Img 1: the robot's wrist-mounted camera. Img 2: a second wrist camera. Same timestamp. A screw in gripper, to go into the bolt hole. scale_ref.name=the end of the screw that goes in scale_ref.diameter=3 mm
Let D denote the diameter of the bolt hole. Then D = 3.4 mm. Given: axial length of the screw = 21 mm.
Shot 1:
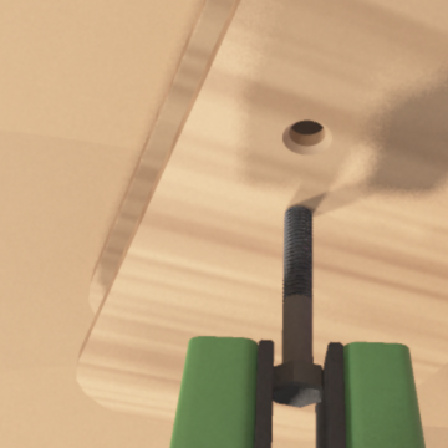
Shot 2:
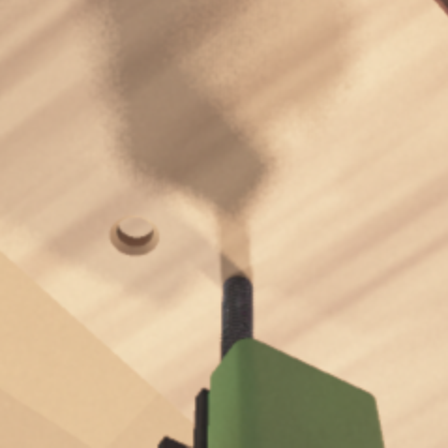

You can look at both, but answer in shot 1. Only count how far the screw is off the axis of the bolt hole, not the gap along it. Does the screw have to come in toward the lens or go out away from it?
in

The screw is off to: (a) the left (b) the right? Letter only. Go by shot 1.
a
